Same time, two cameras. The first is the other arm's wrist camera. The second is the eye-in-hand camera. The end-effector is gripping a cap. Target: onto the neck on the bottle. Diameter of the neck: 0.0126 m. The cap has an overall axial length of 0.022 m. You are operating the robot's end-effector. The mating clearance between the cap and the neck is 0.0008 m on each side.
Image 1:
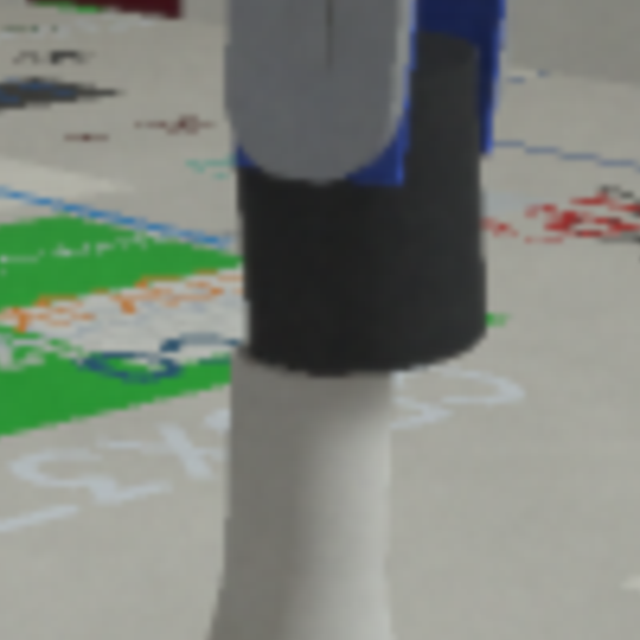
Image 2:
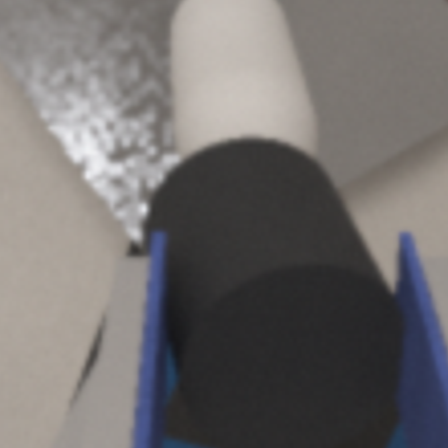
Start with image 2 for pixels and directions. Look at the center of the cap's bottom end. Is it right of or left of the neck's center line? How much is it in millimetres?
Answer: left, 2 mm

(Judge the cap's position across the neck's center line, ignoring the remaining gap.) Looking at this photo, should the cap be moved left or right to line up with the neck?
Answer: It should be moved right.

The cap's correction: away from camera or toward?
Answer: Away from the camera.

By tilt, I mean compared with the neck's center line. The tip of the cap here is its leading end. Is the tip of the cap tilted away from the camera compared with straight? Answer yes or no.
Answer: no

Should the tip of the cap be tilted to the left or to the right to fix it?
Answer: The tip should be tilted to the right.
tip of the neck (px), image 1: (312, 352)
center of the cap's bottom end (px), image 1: (366, 334)
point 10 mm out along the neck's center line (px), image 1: (318, 227)
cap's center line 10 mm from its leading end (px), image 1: (359, 212)
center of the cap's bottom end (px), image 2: (241, 226)
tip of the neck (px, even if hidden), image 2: (265, 252)
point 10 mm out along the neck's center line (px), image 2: (274, 305)
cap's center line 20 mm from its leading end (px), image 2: (290, 350)
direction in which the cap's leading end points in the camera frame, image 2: [-0.17, -0.50, 0.85]
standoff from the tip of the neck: 1 mm
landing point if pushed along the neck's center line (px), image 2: (241, 219)
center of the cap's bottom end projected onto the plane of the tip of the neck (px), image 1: (365, 352)

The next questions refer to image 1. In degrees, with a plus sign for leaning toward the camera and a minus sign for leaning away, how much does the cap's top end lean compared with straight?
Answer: +6°

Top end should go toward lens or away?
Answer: away

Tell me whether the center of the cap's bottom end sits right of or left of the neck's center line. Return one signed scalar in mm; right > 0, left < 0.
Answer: 4
